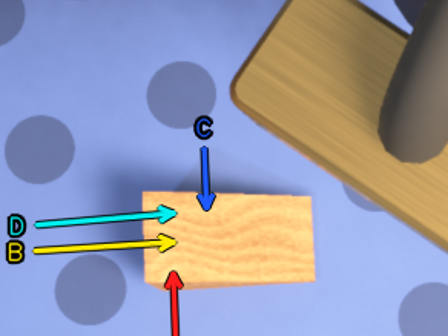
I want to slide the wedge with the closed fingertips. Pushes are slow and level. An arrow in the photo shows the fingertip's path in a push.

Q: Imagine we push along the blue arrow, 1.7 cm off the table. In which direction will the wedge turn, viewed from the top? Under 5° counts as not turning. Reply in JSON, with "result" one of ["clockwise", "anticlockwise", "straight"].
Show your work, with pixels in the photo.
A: The push goes from [204, 148] to [206, 207].
In the photo, it goes mostly down.
The center of mass is at [212, 241].
The push's line passes through the center of mass.
Pushing down, through the center of mass, slides it with almost no turn.
Answer: {"result": "straight"}
